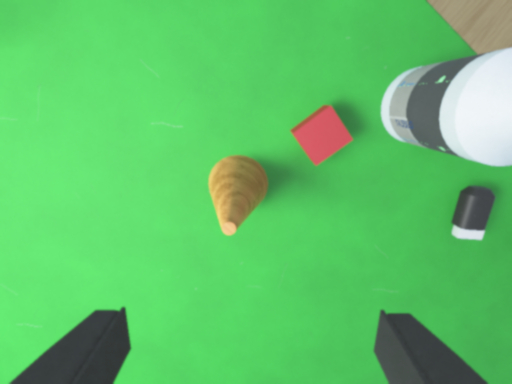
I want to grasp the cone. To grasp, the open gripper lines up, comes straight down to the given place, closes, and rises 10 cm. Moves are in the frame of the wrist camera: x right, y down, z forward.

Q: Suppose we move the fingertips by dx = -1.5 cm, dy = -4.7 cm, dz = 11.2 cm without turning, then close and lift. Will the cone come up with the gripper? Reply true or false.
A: false

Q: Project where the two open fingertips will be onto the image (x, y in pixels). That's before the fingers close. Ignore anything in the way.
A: (180, 174) and (281, 176)

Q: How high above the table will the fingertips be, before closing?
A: 7.3 cm

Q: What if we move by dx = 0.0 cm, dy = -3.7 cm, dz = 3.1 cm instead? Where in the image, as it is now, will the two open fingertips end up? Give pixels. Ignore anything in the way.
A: (165, 189) and (341, 191)

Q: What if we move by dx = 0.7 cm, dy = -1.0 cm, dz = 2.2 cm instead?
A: (178, 267) and (371, 270)
